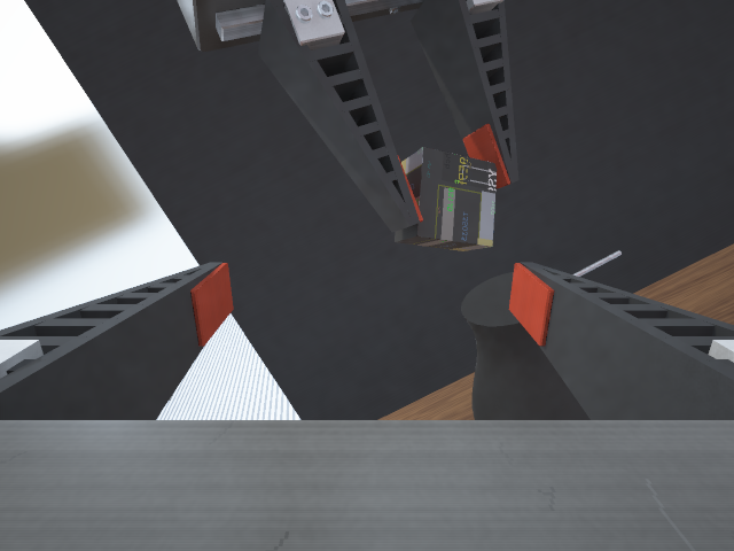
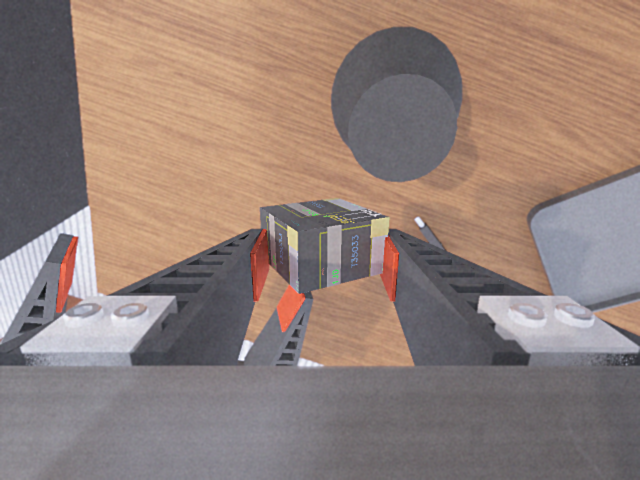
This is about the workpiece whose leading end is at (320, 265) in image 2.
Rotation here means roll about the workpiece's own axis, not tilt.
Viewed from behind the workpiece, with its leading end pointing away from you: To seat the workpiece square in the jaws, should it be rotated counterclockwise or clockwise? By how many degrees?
clockwise, 28°

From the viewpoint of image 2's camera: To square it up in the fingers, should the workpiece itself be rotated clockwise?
yes

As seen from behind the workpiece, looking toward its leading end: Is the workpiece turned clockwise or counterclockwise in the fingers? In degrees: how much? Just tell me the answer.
counterclockwise, 28°

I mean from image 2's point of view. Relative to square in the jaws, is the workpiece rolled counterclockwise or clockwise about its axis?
counterclockwise

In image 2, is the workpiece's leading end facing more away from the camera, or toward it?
away
